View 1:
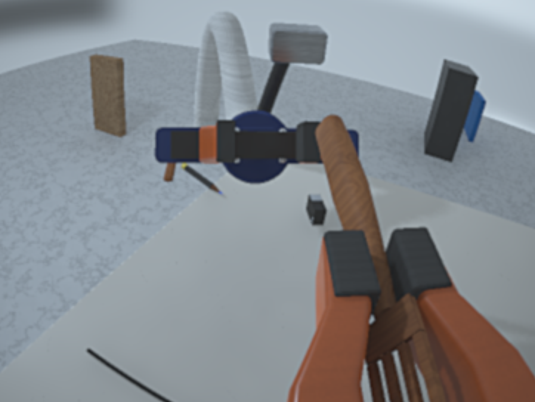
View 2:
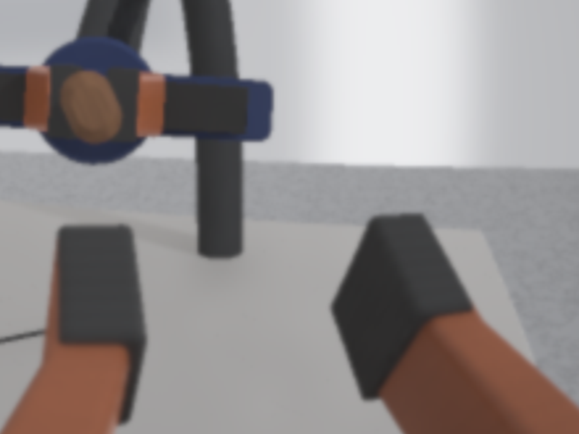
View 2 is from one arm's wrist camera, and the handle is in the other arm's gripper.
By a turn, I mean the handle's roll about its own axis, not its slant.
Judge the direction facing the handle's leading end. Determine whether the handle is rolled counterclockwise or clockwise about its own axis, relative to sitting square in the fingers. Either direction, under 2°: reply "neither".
Counterclockwise
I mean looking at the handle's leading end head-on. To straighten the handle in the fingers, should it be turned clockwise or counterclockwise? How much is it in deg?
Clockwise, 27°
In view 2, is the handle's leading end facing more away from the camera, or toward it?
Toward
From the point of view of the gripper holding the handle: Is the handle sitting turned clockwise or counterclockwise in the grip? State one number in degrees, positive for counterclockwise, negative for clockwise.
-27
